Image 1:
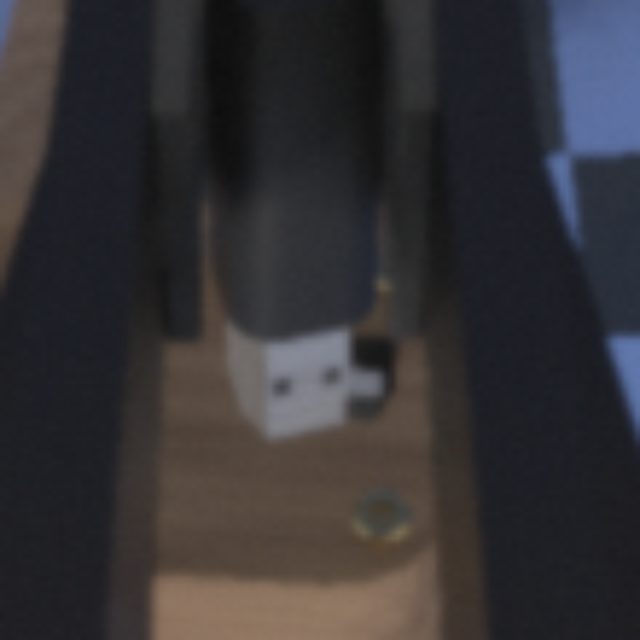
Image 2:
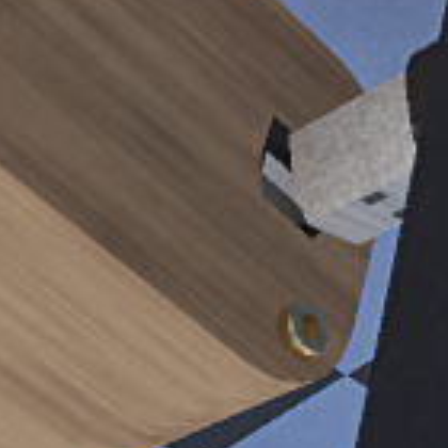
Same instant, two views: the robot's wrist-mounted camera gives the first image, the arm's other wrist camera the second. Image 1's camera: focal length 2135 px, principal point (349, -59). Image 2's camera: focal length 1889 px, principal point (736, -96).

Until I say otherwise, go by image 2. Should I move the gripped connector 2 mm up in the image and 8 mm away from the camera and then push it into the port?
Not yet. Tilt the gripped connector's tail end 2.4° down in the image and 3.4° towards the camera, pivoting on its tip. Twist it 20.3° clockwise, as seen from its tail end. Then make that move, and push it straight in.
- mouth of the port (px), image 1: (339, 375)
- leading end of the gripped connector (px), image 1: (293, 394)
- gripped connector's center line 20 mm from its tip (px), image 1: (293, 201)
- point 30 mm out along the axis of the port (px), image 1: (344, 114)
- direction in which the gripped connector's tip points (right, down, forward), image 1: [-0.02, 0.78, 0.63]
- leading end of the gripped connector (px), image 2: (326, 193)
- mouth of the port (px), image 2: (298, 181)
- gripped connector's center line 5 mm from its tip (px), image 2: (377, 166)
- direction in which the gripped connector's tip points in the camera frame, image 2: [-0.84, 0.46, 0.30]
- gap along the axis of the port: 8 mm
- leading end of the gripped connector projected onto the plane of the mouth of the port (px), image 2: (253, 228)
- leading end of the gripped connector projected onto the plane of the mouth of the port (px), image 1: (293, 453)
